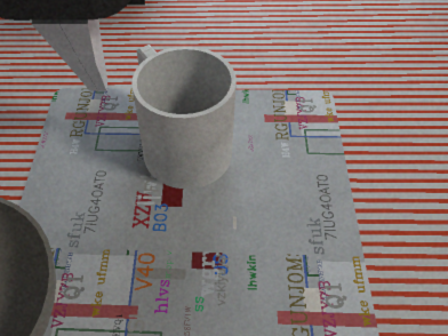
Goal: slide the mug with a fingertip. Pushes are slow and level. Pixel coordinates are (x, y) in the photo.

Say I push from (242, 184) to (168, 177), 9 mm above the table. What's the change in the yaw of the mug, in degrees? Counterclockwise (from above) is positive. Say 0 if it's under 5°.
-24

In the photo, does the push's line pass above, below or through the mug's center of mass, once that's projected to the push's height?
Below it

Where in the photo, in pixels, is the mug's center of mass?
(182, 119)

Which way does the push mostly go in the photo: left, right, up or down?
left
